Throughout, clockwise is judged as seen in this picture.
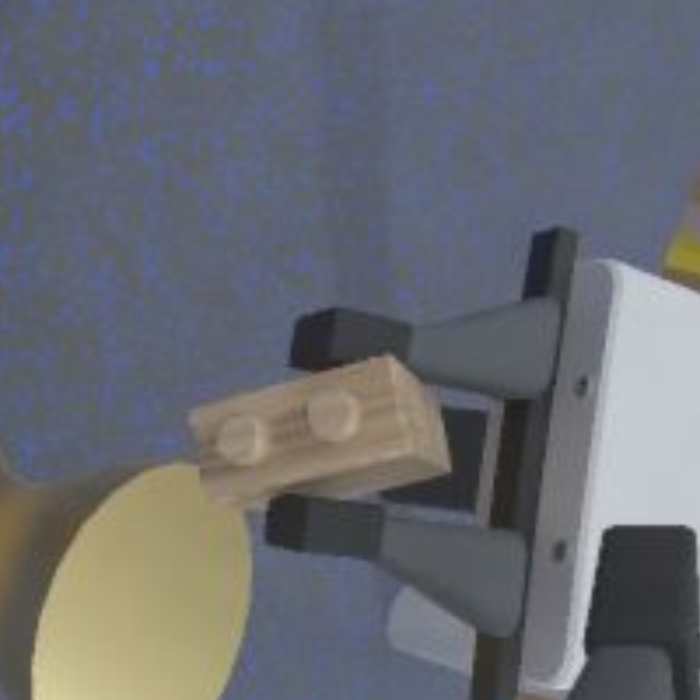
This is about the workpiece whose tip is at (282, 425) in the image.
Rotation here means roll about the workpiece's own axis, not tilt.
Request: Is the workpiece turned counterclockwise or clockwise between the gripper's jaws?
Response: counterclockwise
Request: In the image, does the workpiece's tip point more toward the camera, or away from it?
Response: toward
